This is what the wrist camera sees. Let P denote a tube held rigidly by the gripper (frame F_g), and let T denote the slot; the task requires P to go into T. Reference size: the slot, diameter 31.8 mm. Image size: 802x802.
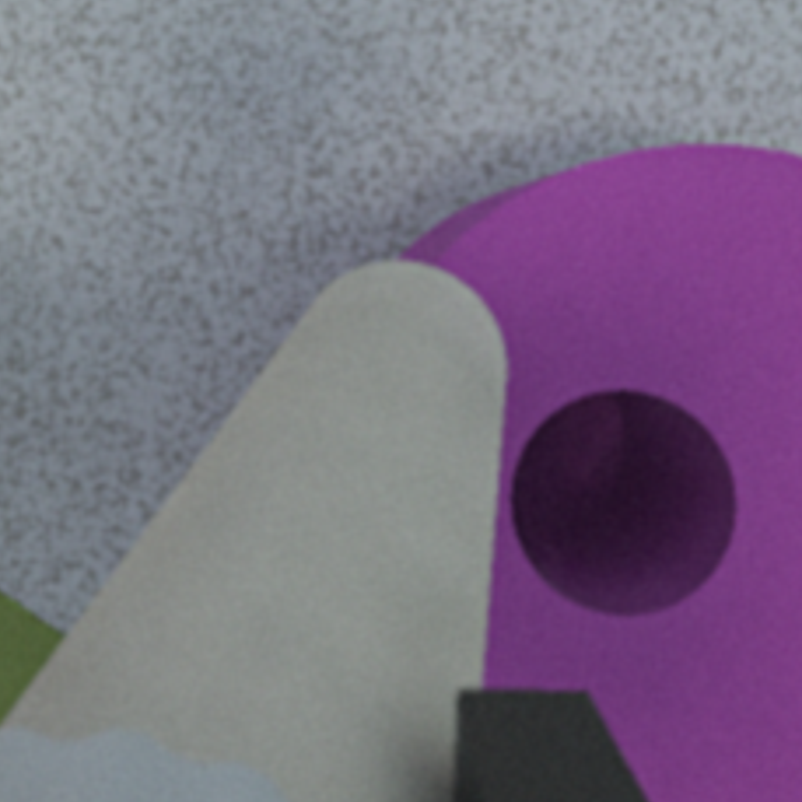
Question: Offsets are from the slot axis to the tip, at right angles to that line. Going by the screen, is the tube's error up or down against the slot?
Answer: The error is up on the screen.
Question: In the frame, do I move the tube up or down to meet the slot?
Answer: down
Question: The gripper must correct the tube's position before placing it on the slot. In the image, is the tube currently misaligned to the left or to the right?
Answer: To the left
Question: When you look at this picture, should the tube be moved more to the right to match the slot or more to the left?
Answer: right
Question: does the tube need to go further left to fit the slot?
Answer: no
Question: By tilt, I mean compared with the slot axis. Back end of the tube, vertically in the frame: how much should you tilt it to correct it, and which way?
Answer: 11.0°, up
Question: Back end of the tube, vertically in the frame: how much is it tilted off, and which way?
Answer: 11.0°, down
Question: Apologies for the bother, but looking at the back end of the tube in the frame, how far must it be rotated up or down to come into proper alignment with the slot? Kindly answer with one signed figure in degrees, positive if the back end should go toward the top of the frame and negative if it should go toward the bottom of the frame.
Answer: +11.0°
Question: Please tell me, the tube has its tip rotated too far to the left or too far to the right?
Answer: Too far to the right.
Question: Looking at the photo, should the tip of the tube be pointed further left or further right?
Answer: It should be pointed further left.
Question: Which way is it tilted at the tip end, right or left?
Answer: right
